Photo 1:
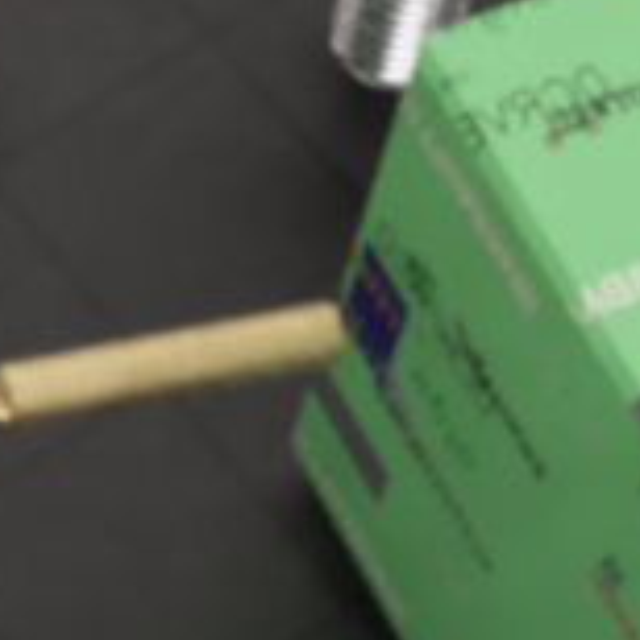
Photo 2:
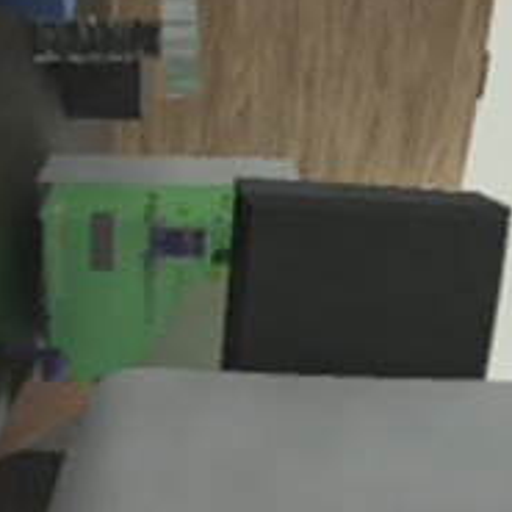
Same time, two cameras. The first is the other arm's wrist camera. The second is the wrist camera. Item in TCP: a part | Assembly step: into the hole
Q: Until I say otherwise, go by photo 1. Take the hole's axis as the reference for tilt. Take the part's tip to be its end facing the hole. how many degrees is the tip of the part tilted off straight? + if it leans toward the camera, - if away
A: +4°

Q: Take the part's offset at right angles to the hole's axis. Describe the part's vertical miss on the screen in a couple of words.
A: Too far down

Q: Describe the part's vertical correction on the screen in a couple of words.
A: Move it up

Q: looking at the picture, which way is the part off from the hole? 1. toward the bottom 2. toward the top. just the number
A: 1

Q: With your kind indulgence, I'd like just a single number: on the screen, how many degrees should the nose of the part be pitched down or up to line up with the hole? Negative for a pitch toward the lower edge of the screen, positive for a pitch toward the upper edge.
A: +10°

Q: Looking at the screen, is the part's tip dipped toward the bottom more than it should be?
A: Yes
